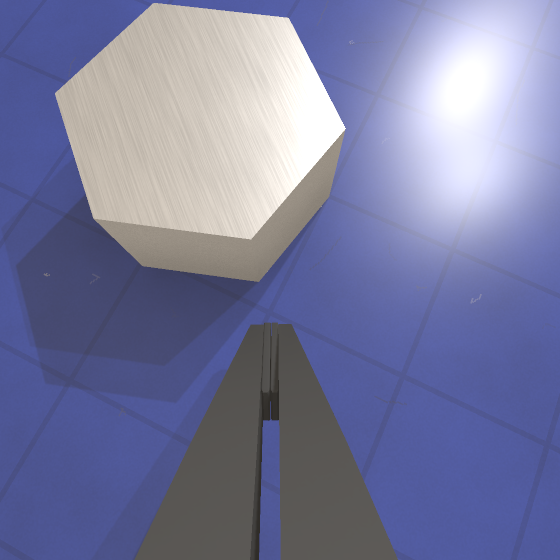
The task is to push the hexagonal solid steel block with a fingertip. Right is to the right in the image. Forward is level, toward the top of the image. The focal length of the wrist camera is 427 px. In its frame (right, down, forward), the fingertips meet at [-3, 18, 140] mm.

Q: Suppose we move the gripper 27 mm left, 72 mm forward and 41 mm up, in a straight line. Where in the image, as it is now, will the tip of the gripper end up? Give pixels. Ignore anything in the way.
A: [174, 57]

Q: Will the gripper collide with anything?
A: Yes.
